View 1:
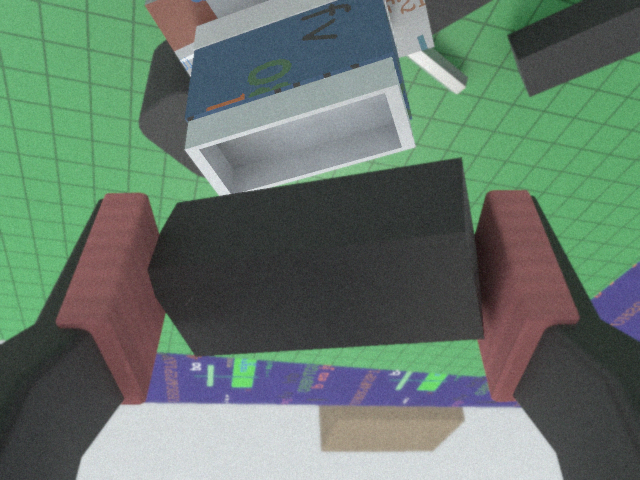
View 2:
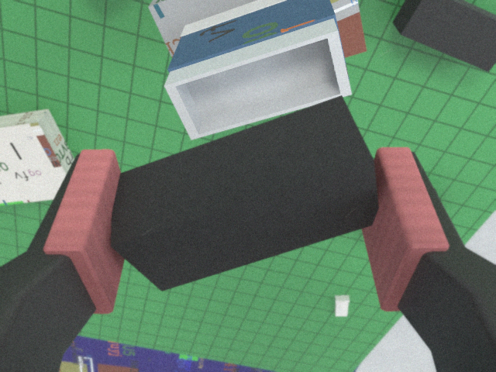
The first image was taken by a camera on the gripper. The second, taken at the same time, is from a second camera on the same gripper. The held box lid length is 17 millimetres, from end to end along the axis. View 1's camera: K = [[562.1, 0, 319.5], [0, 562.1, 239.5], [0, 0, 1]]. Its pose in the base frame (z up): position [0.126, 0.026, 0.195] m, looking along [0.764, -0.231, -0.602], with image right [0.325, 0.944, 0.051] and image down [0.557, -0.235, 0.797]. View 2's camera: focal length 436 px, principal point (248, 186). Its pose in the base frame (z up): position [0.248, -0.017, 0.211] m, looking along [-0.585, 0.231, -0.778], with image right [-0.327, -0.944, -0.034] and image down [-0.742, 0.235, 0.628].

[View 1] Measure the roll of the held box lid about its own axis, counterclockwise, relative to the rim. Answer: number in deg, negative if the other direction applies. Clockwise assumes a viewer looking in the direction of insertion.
-1
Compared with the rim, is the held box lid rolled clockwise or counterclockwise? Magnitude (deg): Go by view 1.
clockwise, 1 degree
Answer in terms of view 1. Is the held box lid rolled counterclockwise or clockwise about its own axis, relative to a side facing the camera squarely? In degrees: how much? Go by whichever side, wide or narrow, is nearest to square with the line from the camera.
counterclockwise, 27 degrees
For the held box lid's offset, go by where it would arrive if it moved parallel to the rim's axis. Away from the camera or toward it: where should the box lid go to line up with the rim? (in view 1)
Away from it
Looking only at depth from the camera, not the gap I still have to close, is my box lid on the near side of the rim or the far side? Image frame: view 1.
It's on the near side.
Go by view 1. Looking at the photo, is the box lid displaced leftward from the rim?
No
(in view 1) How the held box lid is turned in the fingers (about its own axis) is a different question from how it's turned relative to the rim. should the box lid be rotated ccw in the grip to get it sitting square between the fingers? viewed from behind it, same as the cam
no
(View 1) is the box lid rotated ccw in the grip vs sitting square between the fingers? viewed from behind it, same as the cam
yes
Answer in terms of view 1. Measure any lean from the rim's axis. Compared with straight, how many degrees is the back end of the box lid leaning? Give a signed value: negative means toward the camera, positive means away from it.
-12°
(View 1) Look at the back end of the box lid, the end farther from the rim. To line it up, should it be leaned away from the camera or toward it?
Away
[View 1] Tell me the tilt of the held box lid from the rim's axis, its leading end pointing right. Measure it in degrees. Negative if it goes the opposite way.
+12
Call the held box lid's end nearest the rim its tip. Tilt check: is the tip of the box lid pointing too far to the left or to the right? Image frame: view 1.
right
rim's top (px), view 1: (301, 148)
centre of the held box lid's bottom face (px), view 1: (326, 229)
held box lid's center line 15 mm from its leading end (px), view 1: (310, 294)
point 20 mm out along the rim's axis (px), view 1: (305, 225)
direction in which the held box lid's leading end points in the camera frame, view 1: [0.16, -0.65, 0.74]
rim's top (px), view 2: (257, 90)
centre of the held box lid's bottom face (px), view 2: (239, 167)
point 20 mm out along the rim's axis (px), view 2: (256, 133)
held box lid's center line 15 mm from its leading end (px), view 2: (252, 225)
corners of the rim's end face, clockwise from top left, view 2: (164, 85), (338, 30), (351, 94), (191, 140)
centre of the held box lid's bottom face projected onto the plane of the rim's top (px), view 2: (244, 108)
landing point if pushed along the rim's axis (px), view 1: (318, 127)
